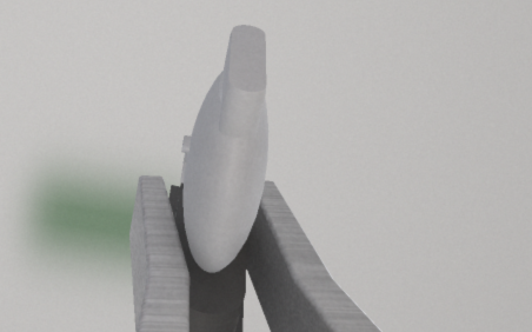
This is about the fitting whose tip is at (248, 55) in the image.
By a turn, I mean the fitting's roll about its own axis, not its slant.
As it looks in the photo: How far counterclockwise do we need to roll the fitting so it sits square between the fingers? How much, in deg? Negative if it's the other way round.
16
